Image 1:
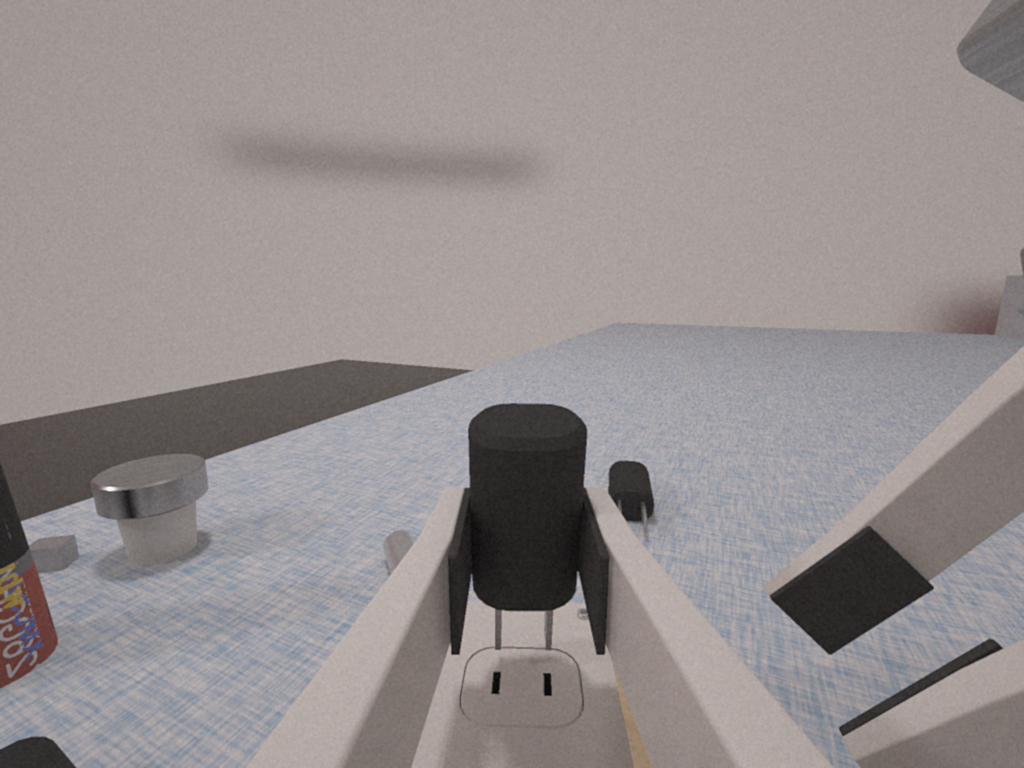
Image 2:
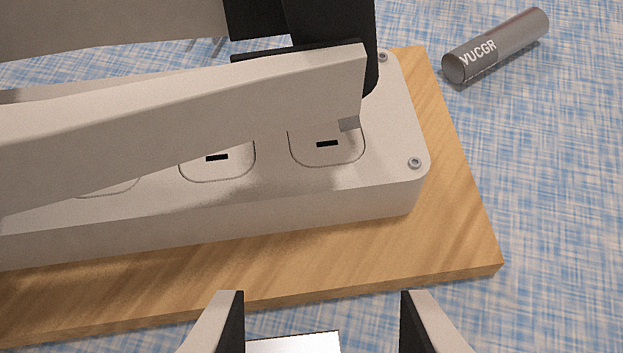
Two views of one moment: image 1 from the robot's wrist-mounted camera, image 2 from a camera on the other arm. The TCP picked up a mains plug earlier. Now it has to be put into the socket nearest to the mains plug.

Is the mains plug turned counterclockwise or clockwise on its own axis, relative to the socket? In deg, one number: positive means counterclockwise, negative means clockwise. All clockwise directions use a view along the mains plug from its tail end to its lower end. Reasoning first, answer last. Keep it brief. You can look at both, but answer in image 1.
Across its lower end, its midline runs from (495, 640) to (550, 640)
Matched to the socket, that would run from (495, 639) to (550, 641)
So it's rolled about 2° counterclockwise
Final answer: 2
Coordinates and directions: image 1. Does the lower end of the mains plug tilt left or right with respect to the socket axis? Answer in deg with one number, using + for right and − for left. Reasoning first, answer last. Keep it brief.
Lower end at (523, 640)
50 mm back along its center line: (526, 473)
If it were straight, that would be at (523, 457)
The difference has a component of 2.8 px right
At about 4.36 px/mm, that's 2.8 / 4.36 = 0.6 mm
Its tail end leans asin(0.6 / 50) = 1° that way, so its lower end points left
Final answer: -1
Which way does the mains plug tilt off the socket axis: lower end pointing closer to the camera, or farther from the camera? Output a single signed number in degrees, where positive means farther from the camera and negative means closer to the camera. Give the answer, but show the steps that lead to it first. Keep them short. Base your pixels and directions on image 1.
If it were straight, the mains plug would be seen about 50° from end-on
It's seen about 40° from end-on
Its tail end leans 50 - 40 = 10° closer to the camera, so its lower end points farther from the camera
Final answer: 10
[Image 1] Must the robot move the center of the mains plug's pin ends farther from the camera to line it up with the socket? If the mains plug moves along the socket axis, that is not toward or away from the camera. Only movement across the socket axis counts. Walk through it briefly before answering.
Image 1: lower end at (523, 640), socket at (521, 683)
Image 2: lower end at (345, 112), socket at (323, 127)
Let g be the gap along the axis, d the offset away from image 1's camera, and s the offset to the right in image 1
s ≈ 0.3 mm
In image 1 it looks 9.3 mm out along the axis: 0.72 g + 0.7 d = 9.3
In image 2 it looks 6.6 mm across the axis (right is positive): 0.98 d + 0.21 s = 6.6
Solving: g = 6.4 mm, d = 6.7 mm
Final answer: no
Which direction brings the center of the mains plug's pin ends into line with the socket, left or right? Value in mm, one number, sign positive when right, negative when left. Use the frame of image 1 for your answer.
-0.3
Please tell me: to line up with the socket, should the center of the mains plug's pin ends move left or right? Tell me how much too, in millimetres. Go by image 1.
left, 0.3 mm
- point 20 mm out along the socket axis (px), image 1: (522, 612)
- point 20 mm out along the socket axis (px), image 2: (325, 85)
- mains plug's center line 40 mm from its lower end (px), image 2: (329, 14)
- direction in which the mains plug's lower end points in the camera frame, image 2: [0.16, 0.47, 0.87]
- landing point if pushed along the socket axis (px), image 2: (344, 125)
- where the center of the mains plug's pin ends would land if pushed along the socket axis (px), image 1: (523, 662)
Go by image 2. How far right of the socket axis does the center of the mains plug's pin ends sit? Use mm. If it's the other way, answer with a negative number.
6.5
